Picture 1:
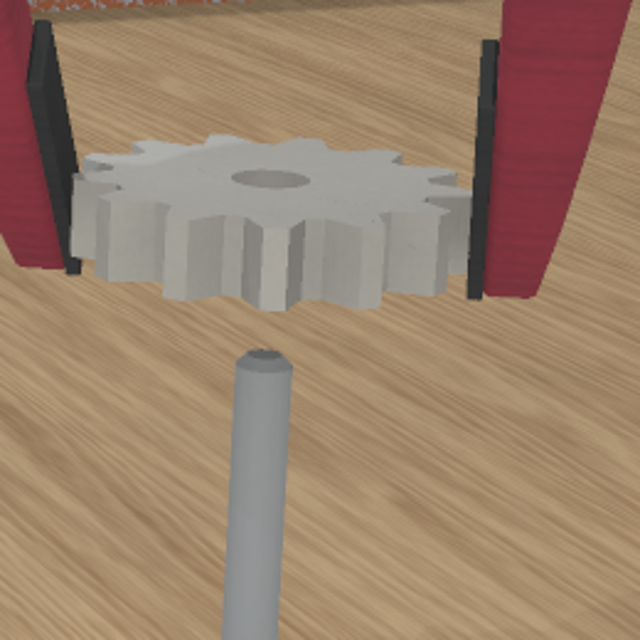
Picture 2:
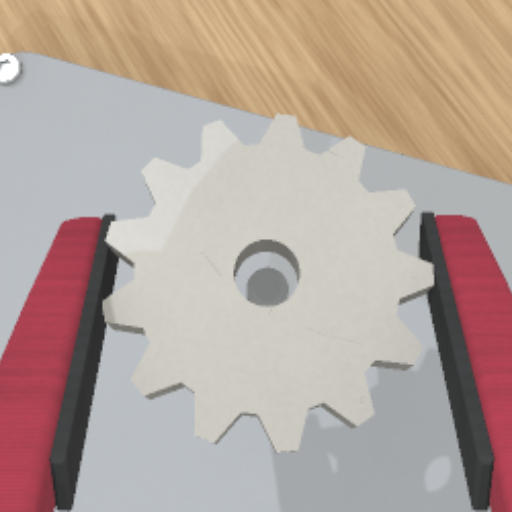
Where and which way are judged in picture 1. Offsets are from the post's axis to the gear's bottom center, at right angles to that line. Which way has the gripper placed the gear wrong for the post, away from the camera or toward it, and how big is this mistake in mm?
Toward the camera, 1.0 mm.
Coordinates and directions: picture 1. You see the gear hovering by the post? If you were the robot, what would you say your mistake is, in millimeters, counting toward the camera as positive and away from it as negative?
+1.0 mm
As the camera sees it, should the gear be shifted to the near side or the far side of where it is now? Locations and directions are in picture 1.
the far side
